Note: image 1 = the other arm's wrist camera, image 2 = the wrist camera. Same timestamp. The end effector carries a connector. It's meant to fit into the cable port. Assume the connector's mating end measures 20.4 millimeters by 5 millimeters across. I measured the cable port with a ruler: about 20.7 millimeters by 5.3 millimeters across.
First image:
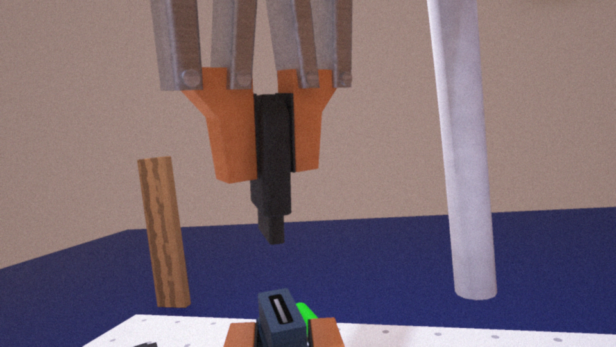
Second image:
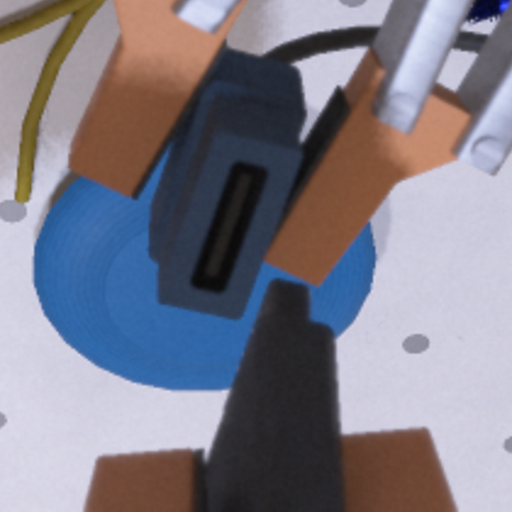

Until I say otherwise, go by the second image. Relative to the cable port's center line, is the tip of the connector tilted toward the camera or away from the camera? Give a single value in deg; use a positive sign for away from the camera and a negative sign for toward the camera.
-2
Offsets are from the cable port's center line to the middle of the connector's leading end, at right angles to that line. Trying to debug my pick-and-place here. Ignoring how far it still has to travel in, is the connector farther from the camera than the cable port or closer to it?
Closer
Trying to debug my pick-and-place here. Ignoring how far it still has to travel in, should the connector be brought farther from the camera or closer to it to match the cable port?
Farther
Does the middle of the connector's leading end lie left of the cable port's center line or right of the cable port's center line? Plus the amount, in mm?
3.7 mm right
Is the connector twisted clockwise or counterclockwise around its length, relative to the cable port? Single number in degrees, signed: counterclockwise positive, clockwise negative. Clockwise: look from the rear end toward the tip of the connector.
+1
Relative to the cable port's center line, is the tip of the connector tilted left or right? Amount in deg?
3 degrees right
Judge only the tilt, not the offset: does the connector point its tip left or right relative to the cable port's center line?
right
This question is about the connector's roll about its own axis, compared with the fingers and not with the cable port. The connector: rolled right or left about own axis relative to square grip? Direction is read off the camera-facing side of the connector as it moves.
right
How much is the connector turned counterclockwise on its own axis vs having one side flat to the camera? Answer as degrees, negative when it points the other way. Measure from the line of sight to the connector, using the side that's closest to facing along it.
-17
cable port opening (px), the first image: x=280, y=308
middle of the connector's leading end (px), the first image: x=270, y=235
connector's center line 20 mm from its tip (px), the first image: x=268, y=177
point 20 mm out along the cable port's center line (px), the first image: x=277, y=257
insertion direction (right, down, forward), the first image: [0.04, 0.98, 0.21]
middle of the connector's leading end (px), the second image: x=266, y=349
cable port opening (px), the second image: x=228, y=228
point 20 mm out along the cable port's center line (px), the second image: x=232, y=318
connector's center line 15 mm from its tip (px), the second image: x=265, y=442
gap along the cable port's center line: 30.2 mm
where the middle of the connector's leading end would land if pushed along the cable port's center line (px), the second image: x=255, y=209
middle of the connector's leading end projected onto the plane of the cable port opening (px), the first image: x=275, y=314
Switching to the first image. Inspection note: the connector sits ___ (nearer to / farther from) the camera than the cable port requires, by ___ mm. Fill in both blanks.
Nearer to, 4.1 mm
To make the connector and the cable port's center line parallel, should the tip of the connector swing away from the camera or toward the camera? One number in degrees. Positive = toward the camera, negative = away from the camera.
-3
